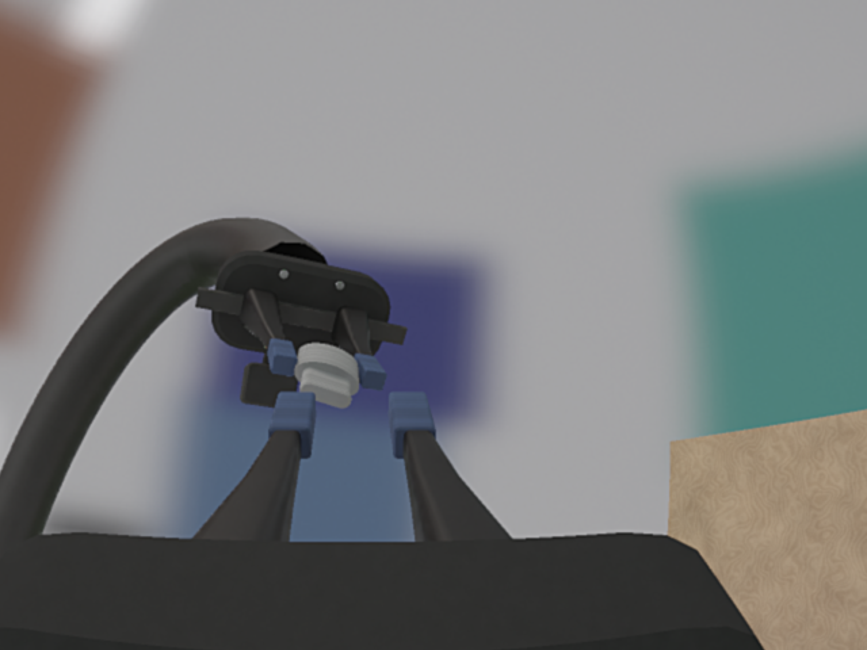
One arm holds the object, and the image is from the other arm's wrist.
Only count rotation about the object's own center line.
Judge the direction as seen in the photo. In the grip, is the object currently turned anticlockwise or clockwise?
Clockwise
